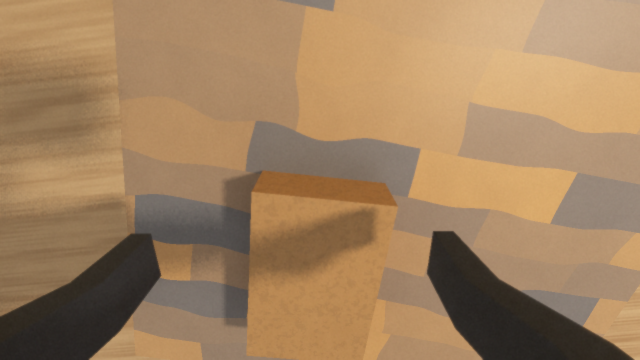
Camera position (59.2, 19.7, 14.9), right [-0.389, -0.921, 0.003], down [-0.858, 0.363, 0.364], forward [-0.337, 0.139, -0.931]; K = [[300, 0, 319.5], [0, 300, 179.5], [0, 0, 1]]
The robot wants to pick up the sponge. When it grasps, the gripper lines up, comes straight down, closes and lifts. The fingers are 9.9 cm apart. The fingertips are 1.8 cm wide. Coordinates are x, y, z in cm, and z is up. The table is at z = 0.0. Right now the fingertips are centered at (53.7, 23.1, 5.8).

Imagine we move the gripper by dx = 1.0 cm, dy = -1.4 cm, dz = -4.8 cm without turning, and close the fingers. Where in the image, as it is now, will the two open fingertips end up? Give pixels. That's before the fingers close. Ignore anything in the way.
(218, 172) and (418, 170)

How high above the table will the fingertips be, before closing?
1.0 cm

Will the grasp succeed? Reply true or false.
false

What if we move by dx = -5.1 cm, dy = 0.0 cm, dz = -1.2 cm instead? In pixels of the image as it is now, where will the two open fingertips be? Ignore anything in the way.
(233, 324) and (449, 322)

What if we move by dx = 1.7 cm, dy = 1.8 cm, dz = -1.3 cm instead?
(109, 217) and (362, 214)

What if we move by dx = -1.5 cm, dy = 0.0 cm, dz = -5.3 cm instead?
(222, 217) and (404, 216)

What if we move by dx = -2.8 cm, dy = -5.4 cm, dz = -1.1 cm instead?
(322, 248) and (567, 245)

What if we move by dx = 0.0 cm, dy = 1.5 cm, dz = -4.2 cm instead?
(173, 215) and (371, 213)

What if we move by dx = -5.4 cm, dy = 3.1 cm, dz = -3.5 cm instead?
(196, 313) and (378, 311)

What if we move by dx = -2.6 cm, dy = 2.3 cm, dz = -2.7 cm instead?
(175, 278) and (378, 276)
